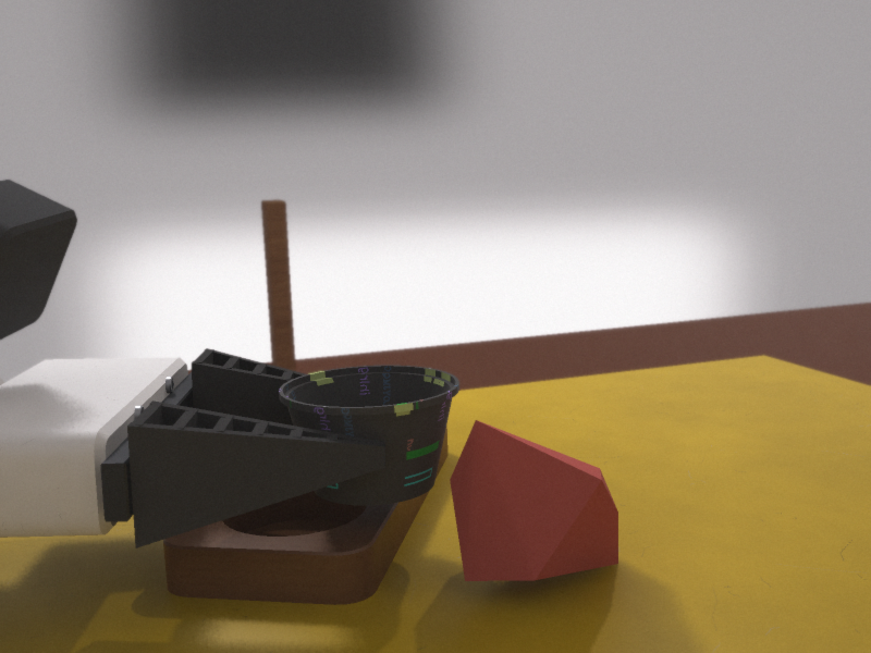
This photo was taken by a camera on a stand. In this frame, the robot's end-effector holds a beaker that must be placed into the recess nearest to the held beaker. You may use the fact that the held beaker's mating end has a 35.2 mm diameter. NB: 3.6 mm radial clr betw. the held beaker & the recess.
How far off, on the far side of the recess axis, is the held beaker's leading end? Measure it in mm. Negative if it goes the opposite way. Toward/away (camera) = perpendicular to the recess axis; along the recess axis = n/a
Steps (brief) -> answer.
Leading end at x=374, y=483, recess at x=294, y=508
Gap along the axis ≈ 7.8 mm
Pushed straight in, it lands at x=375, y=509
Its miss has a component of 7.1 px to the near side
Scale that way ≈ 1.22 px/mm
Offset = 7.1 / 1.22 = 5.8 mm
Answer: -5.8
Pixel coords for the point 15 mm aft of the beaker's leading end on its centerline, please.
x=371, y=434
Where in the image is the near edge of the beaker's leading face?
x=378, y=505
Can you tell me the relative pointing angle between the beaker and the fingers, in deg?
89
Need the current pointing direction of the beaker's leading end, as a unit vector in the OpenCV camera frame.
[0.03, 0.98, 0.17]
